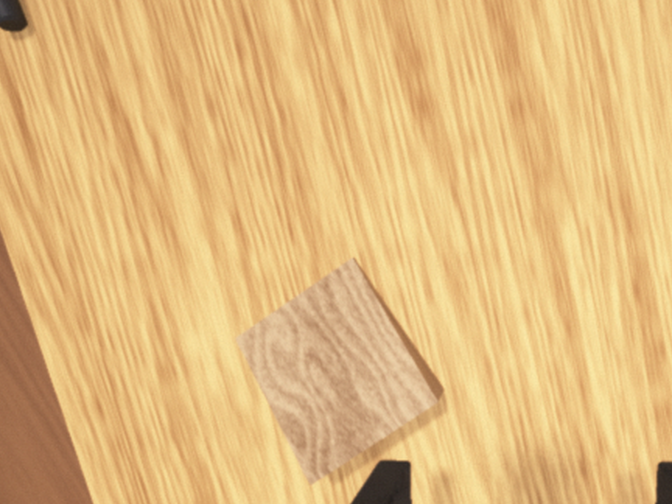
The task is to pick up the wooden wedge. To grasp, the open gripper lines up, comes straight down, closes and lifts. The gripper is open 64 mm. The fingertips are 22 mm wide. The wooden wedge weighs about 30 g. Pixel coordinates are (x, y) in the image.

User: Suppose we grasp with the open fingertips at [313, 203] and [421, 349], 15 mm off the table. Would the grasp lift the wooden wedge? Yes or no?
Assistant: No
